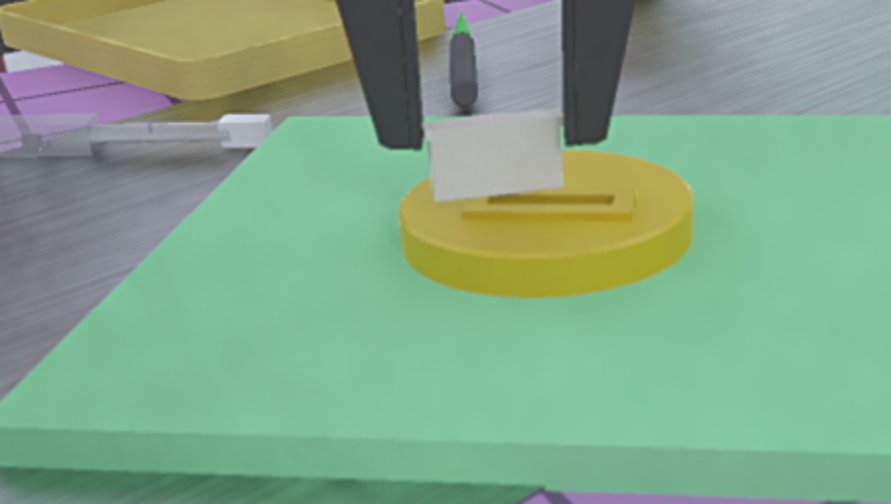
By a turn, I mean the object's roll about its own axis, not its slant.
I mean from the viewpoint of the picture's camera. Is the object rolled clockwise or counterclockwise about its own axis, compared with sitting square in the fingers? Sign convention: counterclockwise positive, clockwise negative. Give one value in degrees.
10
